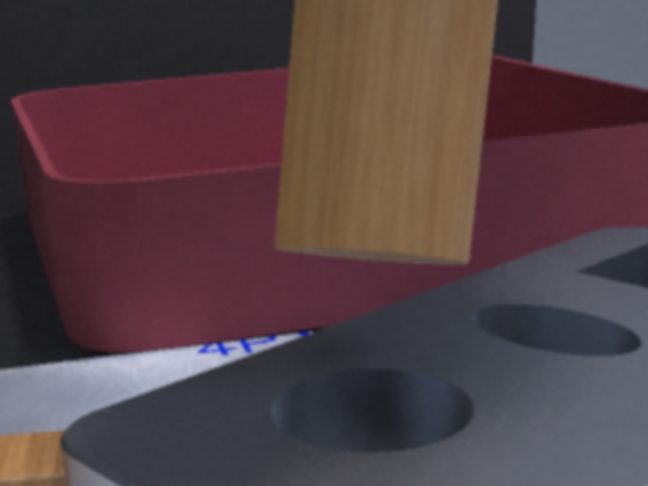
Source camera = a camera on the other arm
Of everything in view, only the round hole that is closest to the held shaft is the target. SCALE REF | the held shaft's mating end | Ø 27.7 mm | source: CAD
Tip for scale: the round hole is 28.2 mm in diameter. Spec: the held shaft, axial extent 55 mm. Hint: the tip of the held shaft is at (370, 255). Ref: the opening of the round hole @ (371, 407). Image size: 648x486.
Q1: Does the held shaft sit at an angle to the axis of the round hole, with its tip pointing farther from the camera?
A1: no
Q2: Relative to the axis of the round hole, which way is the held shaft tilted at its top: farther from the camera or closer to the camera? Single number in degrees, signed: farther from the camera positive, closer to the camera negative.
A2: 19
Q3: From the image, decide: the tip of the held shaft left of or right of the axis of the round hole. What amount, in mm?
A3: left, 0.1 mm
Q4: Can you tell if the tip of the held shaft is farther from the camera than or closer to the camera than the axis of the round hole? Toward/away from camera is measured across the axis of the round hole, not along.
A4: farther
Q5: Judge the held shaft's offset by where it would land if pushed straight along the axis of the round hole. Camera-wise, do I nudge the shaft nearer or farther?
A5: nearer
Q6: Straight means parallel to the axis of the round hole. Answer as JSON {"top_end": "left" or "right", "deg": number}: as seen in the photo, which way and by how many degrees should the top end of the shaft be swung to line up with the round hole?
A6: {"top_end": "left", "deg": 6}
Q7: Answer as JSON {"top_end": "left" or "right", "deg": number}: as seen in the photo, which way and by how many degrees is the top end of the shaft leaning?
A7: {"top_end": "right", "deg": 6}
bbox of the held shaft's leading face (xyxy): [275, 246, 468, 264]
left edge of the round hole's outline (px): (271, 407)
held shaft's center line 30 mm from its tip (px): (391, 36)
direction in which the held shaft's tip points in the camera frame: [-0.08, 0.99, 0.15]
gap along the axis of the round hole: 17.8 mm
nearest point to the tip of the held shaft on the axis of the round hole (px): (371, 284)
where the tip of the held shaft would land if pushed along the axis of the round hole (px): (370, 371)
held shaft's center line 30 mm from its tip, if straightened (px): (370, 31)
